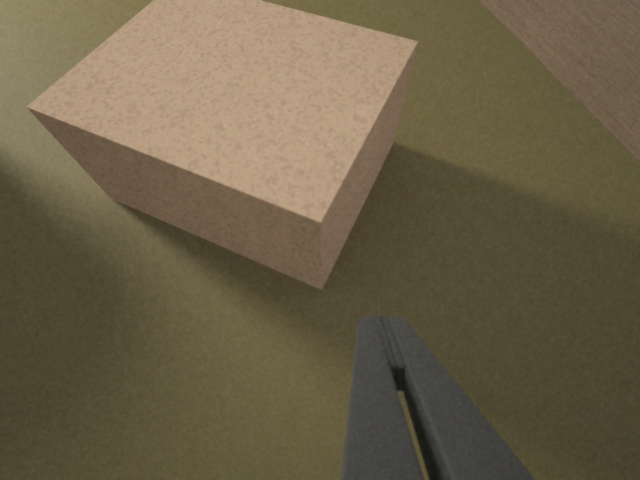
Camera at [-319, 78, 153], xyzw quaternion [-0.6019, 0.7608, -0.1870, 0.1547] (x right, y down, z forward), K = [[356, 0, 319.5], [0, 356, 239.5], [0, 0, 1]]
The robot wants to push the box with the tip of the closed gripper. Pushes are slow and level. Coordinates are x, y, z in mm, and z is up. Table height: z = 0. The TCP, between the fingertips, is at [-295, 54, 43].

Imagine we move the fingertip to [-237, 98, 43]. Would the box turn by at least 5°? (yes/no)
no
